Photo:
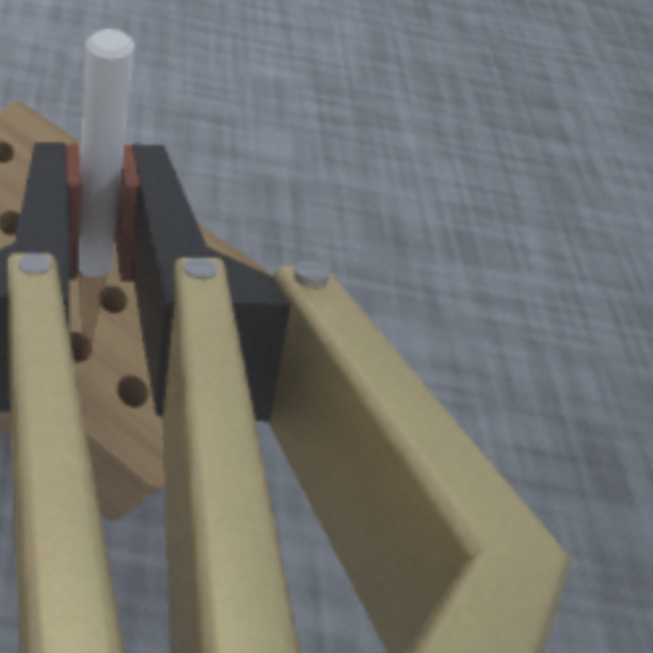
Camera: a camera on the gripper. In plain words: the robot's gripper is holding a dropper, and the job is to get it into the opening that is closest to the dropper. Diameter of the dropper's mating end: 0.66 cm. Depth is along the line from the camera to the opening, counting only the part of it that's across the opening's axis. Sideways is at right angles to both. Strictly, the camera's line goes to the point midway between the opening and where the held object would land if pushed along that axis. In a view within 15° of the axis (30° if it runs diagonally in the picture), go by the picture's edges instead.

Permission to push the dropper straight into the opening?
Not yet. Swing the dropper's tail end 13° right and 6° towards the camera, pivoting on its tip. Shift the dropper 3 mm left and 1 mm away from the camera. Then guide it straight in.

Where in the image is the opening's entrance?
(76, 347)

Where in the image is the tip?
(86, 359)

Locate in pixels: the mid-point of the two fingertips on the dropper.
(97, 190)

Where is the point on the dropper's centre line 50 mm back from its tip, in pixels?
(96, 223)

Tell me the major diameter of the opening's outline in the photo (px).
33 px

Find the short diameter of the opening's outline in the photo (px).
29 px

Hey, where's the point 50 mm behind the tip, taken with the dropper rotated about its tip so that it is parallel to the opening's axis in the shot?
(139, 268)
